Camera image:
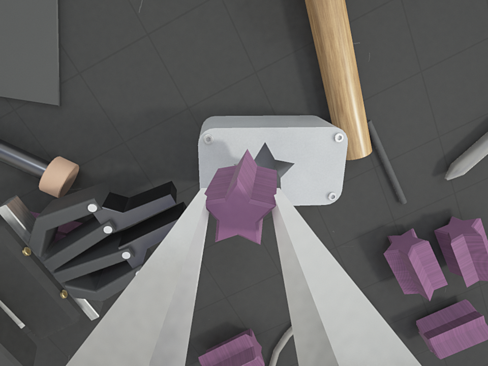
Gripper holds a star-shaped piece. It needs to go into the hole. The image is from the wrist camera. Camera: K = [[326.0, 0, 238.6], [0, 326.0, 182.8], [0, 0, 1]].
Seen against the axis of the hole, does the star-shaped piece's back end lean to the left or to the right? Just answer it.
Left

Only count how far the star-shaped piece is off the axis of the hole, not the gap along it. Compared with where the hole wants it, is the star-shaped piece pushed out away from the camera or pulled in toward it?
Pulled in

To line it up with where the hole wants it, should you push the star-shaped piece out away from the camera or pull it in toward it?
Push out

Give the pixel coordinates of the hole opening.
(264, 173)

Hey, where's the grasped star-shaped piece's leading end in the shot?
(247, 177)

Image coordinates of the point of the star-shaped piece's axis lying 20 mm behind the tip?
(243, 192)

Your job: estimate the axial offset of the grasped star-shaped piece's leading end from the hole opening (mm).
10.2

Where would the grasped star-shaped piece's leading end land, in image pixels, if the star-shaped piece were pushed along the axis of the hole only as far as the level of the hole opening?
(245, 171)
